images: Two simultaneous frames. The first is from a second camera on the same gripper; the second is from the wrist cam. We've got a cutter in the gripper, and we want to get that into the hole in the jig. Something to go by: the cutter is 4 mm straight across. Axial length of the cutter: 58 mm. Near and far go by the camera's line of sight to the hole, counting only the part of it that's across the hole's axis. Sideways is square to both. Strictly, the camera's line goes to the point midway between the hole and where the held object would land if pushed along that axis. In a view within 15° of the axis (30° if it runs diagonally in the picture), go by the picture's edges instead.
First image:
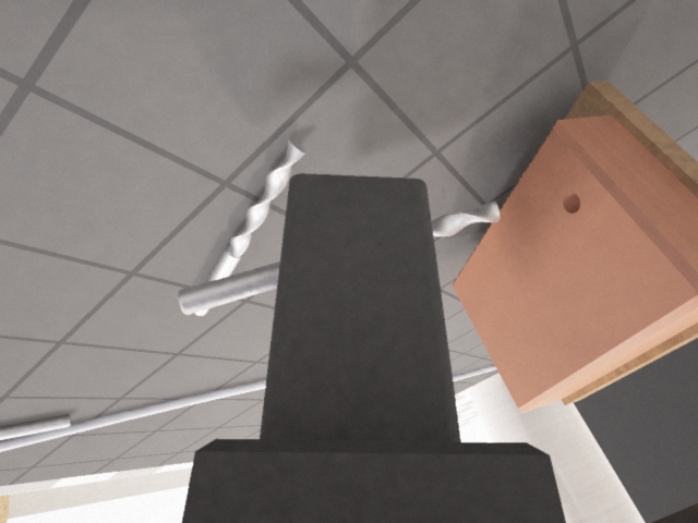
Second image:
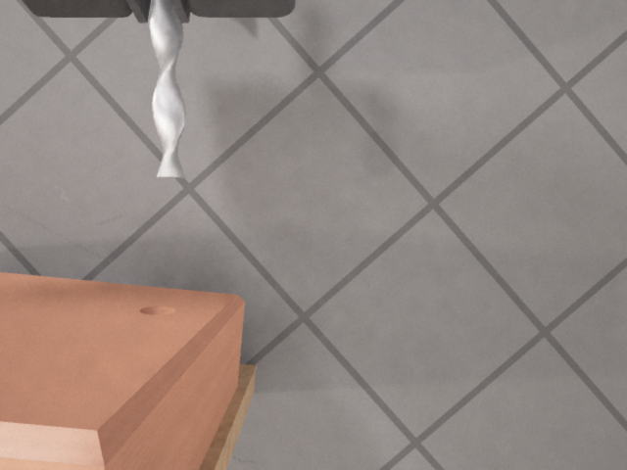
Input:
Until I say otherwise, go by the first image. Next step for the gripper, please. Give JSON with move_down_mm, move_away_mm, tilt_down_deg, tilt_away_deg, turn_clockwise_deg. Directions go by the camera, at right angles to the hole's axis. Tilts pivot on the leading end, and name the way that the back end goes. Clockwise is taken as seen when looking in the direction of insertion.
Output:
{"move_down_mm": 1.0, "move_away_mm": -0.8, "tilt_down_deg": -6, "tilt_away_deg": -3, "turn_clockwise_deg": 0}
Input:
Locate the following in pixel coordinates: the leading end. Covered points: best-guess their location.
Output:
(496, 211)
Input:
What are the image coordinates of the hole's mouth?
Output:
(571, 202)
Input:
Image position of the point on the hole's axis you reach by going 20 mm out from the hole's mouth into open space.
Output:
(487, 218)
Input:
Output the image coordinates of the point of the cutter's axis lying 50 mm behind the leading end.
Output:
(230, 288)
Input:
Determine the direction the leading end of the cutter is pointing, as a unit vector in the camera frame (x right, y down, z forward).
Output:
[0.93, -0.27, 0.25]
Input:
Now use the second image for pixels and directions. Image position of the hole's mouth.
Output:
(158, 310)
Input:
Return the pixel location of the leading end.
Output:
(171, 177)
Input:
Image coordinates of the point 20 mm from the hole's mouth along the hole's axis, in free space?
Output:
(170, 154)
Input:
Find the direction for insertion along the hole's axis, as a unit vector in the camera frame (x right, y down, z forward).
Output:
[-0.10, 0.99, 0.04]
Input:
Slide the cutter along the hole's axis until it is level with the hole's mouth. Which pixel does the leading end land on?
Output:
(161, 308)
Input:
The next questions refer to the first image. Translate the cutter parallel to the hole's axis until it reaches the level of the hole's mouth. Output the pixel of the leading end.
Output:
(567, 198)
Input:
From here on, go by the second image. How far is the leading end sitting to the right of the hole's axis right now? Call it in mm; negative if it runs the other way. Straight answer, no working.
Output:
0.3
